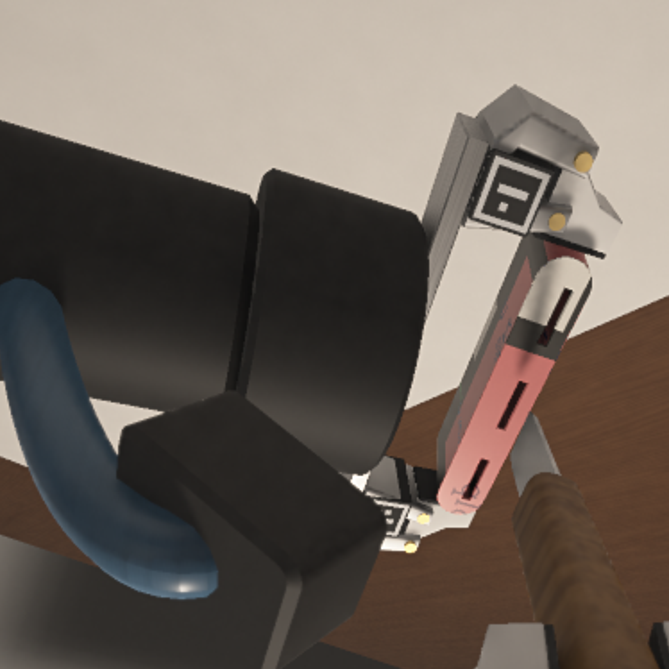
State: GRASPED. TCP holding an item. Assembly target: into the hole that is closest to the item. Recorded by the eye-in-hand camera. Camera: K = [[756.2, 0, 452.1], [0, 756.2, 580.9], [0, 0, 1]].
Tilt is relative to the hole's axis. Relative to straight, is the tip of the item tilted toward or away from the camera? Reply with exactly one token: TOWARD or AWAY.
AWAY
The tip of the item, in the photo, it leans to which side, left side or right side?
left
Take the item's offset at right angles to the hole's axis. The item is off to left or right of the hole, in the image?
Right
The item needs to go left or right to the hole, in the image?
Left
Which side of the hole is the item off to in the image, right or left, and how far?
Right, 2 mm
